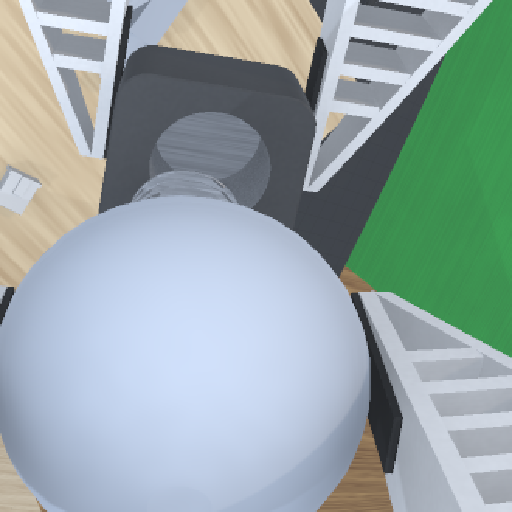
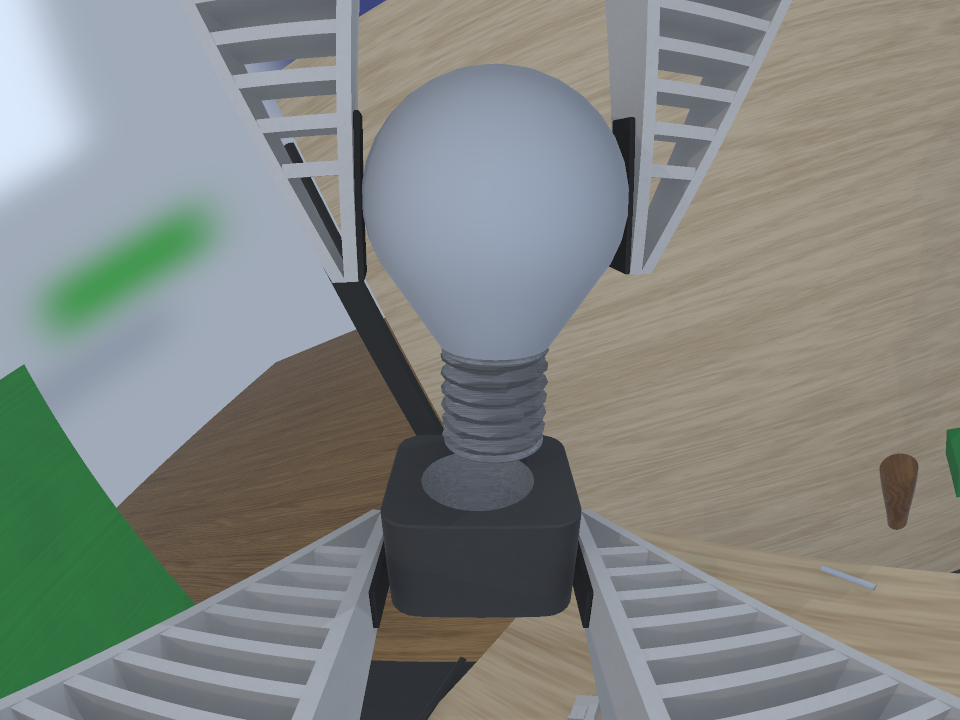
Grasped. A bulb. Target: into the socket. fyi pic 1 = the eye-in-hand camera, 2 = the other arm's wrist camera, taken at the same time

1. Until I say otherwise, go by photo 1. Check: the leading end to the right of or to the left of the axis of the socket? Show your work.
Leading end at [183, 220], socket at [210, 169]
Gap along the axis ≈ 3.0 mm
Pushed straight in, it lands at [183, 212]
Its miss has a component of 27.0 px to the left
Scale that way ≈ 6.88 px/mm
Offset = 27.0 / 6.88 = 3.9 mm
=> left

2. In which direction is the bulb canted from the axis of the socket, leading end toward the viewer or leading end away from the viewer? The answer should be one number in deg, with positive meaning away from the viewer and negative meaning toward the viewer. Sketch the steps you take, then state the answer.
If it were straight, the bulb would be seen about 25° from end-on
It's seen about 25° from end-on
Its rear end leans 25 - 25 = 0°
=> 0

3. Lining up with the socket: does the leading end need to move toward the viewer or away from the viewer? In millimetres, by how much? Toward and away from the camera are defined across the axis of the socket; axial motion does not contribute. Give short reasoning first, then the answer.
Photo 1: leading end at [183, 220], socket at [210, 169]
Photo 2: leading end at [493, 439], socket at [477, 478]
Let g be the gap along the axis, d the offset away from photo 1's camera, and s the offset to the right in photo 1
s ≈ -3.9 mm
In photo 1 it looks 7.2 mm out along the axis: 0.37 g + 0.93 d + 0.04 s = 7.2
In photo 2 it looks 6.4 mm out along the axis: 0.85 g + 0.52 d - 0.1 s = 6.4
Solving: g = 2.9 mm, d = 6.7 mm
=> toward, 6.7 mm
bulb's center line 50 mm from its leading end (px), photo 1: [180, 448]
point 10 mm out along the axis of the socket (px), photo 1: [211, 196]
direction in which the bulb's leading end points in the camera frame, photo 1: [0.00, -0.25, 0.97]
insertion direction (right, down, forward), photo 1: [0.00, -0.25, 0.97]
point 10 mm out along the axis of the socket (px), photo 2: [477, 421]
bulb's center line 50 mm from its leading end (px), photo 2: [495, 121]
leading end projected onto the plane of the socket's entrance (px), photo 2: [493, 455]

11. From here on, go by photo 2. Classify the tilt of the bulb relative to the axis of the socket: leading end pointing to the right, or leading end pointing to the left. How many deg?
0°
